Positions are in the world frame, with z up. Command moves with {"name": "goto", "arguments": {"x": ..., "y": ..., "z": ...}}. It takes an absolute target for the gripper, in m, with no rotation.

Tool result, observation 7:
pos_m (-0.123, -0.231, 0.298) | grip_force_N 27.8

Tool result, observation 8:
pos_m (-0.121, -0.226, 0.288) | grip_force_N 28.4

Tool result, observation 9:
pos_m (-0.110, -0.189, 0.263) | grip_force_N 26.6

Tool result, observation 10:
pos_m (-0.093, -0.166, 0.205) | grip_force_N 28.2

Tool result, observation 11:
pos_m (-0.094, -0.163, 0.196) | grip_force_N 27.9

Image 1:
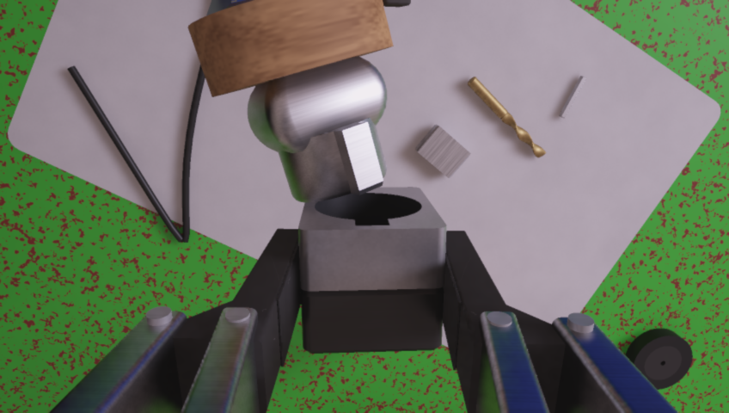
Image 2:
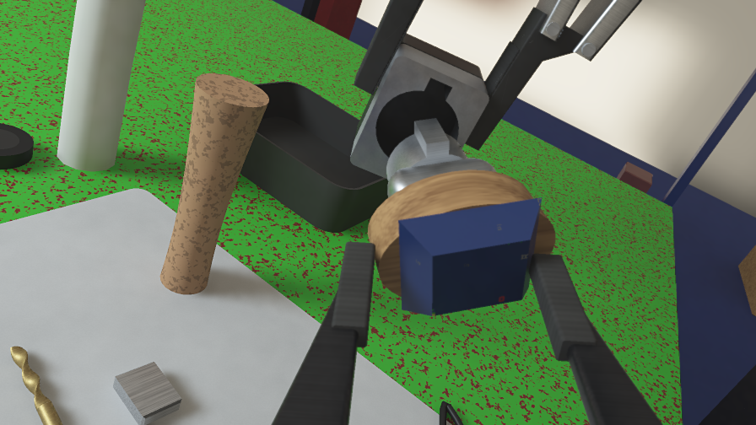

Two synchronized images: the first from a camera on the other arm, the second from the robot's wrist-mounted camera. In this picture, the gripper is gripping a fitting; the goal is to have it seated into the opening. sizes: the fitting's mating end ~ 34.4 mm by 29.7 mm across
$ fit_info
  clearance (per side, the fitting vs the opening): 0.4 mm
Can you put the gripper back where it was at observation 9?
{"name": "goto", "arguments": {"x": -0.110, "y": -0.189, "z": 0.263}}
